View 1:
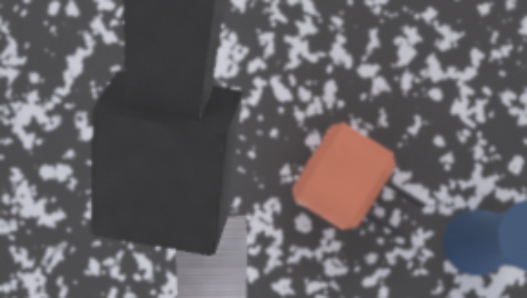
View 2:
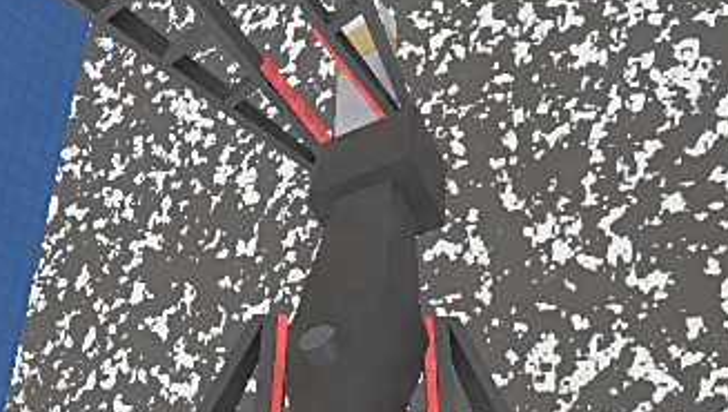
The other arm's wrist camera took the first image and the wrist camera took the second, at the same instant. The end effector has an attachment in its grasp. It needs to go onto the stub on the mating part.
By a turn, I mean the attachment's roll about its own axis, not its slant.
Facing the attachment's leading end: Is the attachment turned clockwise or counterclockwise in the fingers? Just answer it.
Clockwise
